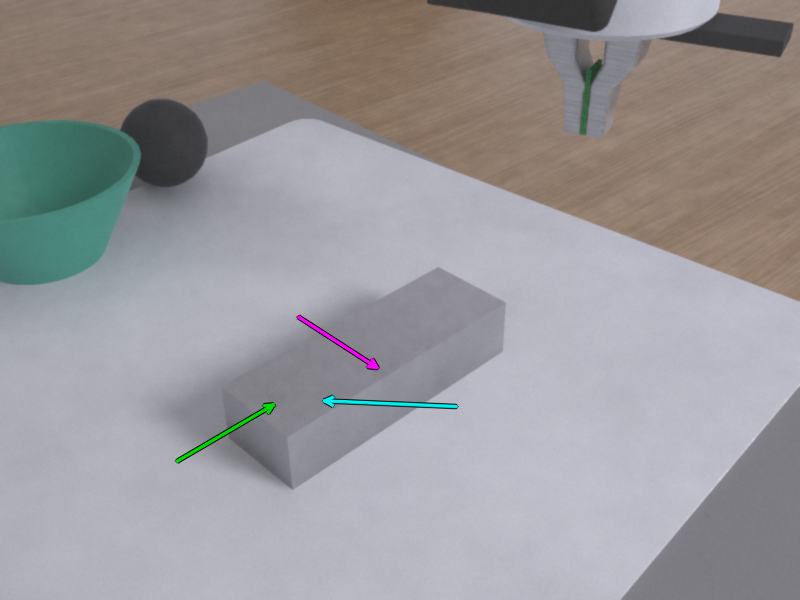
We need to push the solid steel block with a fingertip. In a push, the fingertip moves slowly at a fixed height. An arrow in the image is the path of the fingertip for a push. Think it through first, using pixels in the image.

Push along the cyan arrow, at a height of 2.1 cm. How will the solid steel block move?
Center of mass: (372, 367)
Path: (456, 406) to (324, 400)
Looking along the push, its line passes 3.1 cm left of the center of mass.
Pushing on the left turns it clockwise.
Answer: It slides, and turns clockwise by about 20° (seen from above).
